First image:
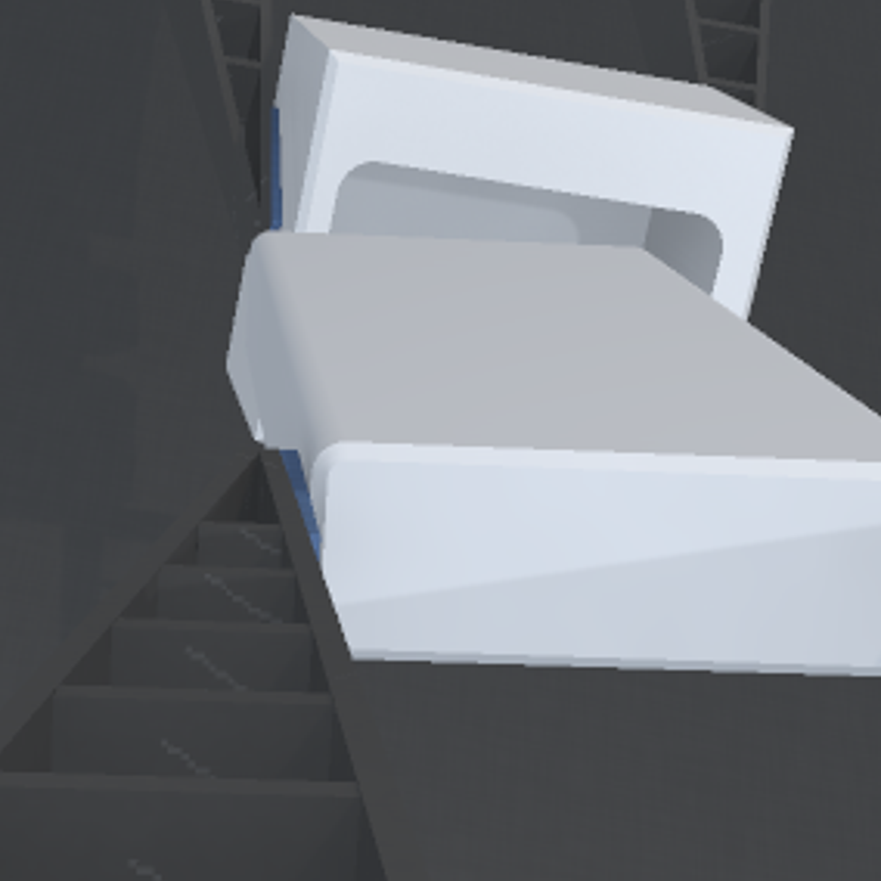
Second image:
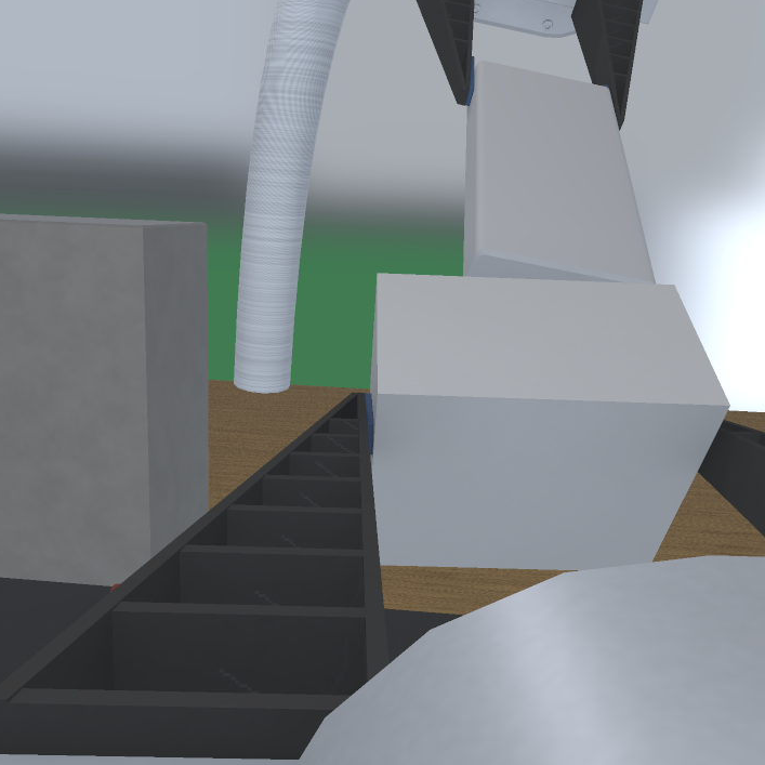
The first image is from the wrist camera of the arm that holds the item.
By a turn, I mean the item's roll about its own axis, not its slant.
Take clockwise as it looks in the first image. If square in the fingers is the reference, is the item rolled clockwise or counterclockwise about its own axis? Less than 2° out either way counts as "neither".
neither
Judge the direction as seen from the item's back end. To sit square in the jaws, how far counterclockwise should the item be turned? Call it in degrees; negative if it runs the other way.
0
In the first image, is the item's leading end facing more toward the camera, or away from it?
away
